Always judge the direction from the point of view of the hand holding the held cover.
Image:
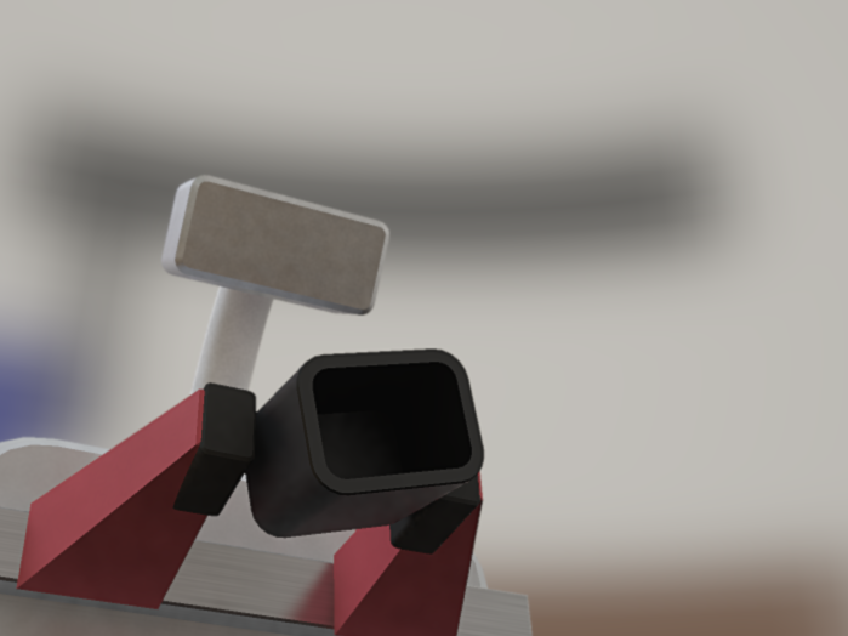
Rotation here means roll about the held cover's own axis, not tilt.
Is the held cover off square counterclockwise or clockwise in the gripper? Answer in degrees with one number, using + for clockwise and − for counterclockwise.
16.0
